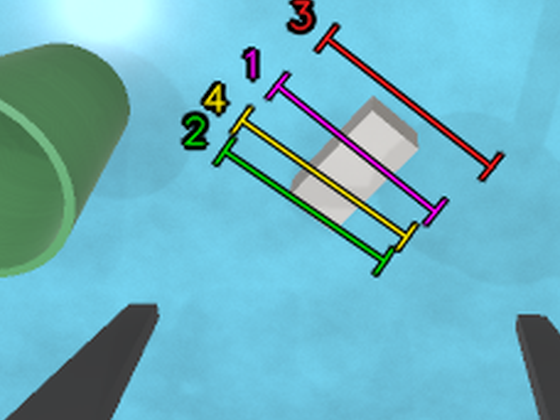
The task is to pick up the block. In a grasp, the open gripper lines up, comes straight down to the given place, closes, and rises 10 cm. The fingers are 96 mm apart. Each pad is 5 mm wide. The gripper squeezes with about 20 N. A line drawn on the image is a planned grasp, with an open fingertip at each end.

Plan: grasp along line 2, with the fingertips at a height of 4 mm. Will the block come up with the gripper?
No
